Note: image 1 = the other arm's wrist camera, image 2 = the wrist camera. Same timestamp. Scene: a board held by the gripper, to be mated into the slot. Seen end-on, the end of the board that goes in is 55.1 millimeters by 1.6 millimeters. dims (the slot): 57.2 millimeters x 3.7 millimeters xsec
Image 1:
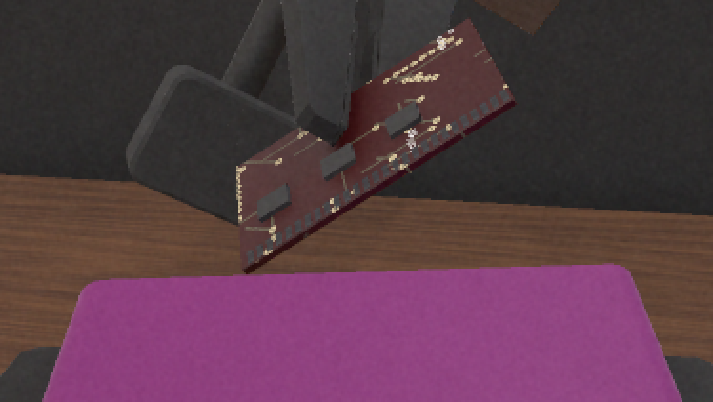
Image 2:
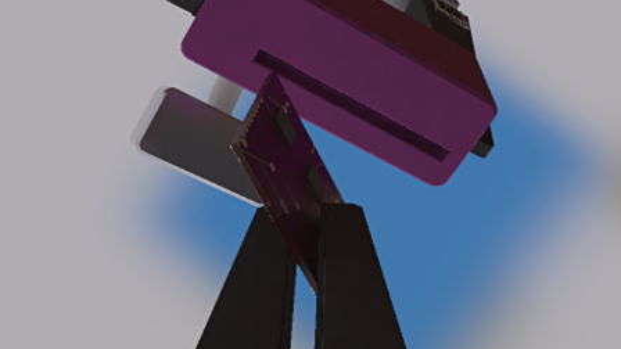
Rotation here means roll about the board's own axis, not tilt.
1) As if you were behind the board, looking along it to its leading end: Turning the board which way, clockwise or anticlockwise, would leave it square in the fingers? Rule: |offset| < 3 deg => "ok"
clockwise
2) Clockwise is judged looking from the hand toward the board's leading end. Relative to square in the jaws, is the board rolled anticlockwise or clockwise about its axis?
anticlockwise
